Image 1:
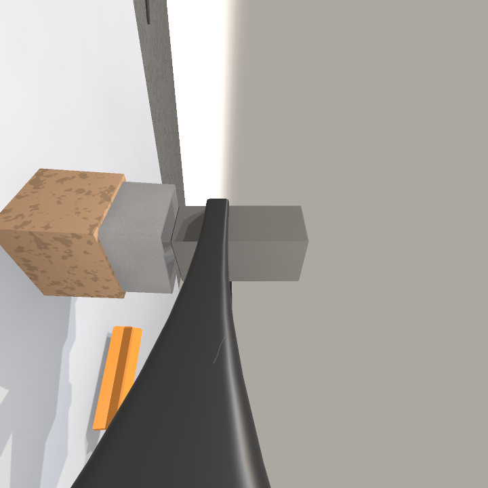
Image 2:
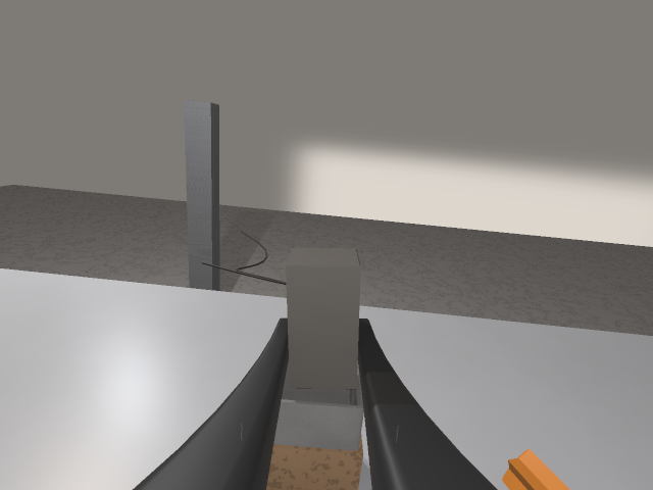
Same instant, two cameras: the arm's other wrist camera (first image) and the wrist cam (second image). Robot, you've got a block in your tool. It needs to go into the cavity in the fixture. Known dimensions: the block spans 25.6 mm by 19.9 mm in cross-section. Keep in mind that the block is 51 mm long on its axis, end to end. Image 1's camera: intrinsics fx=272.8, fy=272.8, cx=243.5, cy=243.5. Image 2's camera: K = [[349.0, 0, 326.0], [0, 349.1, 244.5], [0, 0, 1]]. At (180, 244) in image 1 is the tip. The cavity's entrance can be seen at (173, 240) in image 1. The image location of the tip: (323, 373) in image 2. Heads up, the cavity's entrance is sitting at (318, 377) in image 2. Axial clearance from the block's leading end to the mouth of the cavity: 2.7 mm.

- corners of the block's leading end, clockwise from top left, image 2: (295, 358), (352, 359), (355, 389), (291, 388)
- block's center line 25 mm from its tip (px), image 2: (323, 318)
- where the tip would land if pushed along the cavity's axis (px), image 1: (173, 244)
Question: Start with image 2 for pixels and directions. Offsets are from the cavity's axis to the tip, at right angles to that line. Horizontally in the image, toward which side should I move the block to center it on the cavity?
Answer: The left.
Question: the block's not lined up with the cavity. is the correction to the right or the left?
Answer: to the left
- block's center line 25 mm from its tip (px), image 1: (239, 244)
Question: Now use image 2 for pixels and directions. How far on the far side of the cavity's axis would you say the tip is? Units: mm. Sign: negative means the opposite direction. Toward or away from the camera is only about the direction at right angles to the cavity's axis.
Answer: 0
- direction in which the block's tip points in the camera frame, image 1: [-1.00, 0.00, 0.00]
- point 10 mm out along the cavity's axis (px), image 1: (197, 241)
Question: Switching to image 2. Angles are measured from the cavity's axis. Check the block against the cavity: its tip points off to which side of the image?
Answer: Right
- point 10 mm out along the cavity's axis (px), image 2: (320, 356)
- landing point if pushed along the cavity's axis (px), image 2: (323, 378)
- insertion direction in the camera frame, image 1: [-1.00, -0.05, -0.06]
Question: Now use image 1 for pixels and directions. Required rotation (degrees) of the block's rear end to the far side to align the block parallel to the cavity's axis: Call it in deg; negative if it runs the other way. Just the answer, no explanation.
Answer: 4
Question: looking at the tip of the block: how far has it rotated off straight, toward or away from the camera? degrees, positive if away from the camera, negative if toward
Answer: +4°
